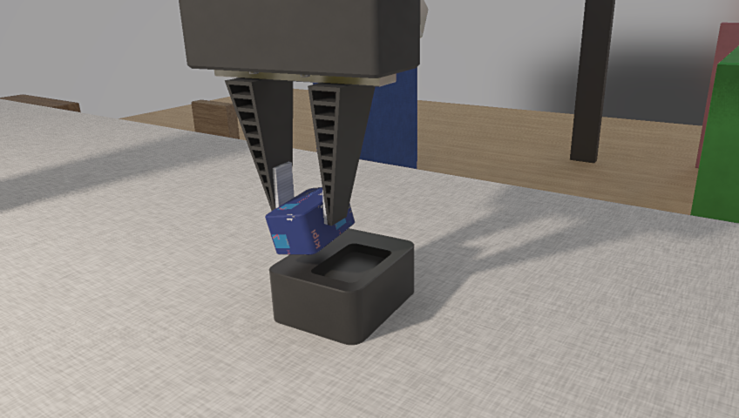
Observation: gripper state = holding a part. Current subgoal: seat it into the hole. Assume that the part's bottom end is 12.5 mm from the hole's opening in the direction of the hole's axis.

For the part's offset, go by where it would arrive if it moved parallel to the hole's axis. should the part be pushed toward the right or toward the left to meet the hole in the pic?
toward the right
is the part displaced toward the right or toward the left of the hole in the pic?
toward the left
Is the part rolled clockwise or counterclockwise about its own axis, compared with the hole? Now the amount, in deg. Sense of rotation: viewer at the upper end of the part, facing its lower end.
0°
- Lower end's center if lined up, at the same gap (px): [351, 242]
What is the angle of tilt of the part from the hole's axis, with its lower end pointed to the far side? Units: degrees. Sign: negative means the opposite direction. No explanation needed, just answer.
-3
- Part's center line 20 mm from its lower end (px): [308, 207]
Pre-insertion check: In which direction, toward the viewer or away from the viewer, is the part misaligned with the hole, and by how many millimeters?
Away from the viewer, 10 mm
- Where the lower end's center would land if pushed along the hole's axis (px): [318, 256]
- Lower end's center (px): [317, 238]
